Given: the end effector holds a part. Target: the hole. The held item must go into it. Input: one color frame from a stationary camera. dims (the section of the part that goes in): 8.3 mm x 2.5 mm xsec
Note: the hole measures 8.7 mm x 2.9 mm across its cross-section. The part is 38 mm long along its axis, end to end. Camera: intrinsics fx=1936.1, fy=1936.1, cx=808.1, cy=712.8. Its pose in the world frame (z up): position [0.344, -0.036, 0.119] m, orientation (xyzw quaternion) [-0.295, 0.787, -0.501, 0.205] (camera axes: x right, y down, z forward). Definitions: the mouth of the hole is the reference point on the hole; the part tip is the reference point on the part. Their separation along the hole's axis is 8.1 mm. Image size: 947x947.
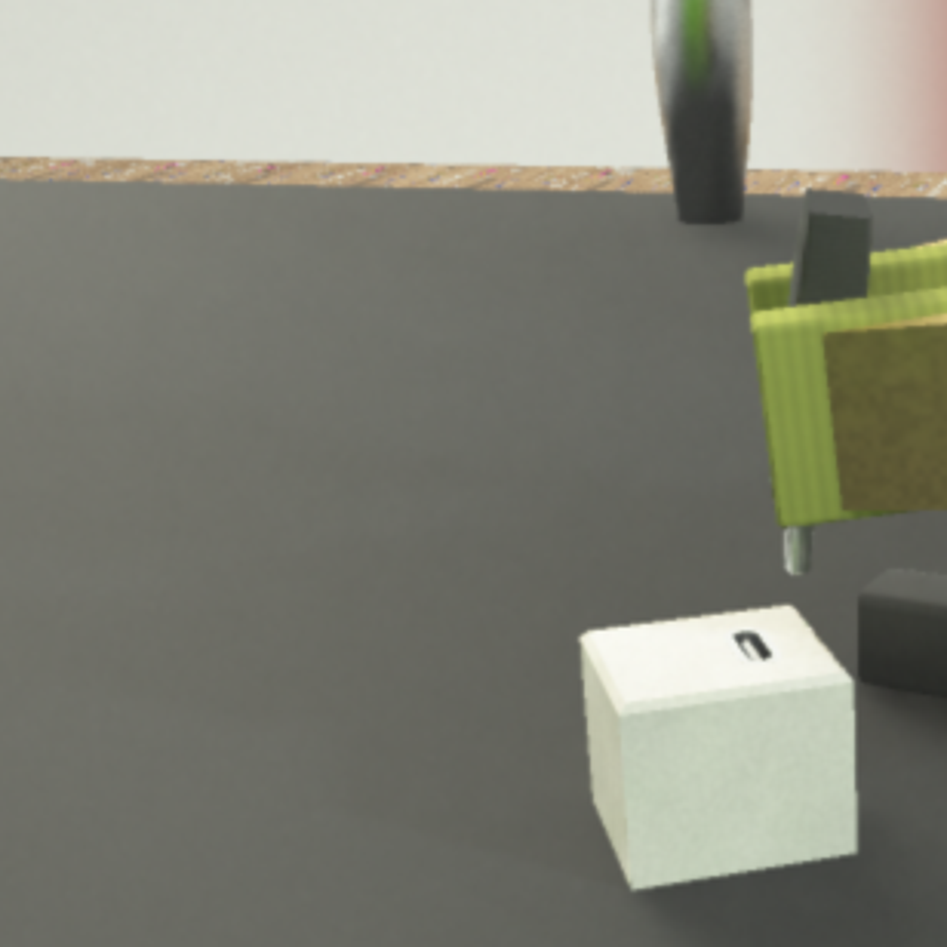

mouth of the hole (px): (752, 645)
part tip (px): (796, 559)
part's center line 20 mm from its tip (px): (817, 378)
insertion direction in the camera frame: [0.03, 0.91, 0.41]
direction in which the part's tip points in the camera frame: [-0.11, 0.87, 0.48]
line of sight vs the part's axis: 66°
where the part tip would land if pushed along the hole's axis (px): (798, 630)
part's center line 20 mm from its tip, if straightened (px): (790, 373)
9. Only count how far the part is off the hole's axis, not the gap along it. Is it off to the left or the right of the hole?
right
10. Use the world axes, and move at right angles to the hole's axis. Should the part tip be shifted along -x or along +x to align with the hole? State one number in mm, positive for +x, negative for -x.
1
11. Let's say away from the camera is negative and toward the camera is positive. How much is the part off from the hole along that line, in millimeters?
-4 mm
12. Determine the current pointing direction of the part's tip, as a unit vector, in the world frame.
[0.15, 0.04, -0.99]
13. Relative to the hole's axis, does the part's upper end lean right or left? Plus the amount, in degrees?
8° right
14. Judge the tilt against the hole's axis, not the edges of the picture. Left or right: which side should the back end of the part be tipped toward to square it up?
Left
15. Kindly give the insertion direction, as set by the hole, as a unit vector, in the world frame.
[0.00, 0.00, -1.00]
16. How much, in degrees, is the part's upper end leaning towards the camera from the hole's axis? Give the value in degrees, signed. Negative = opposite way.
4
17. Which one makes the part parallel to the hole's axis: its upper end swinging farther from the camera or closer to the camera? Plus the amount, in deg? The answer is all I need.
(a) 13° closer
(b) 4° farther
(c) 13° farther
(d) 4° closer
b
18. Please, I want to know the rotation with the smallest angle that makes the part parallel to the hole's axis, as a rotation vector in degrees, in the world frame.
[-2, 9, 0]
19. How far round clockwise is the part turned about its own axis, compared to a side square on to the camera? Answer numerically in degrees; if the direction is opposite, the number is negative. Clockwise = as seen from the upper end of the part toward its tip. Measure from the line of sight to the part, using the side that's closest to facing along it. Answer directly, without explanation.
-5
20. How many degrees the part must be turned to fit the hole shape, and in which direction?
13° counterclockwise
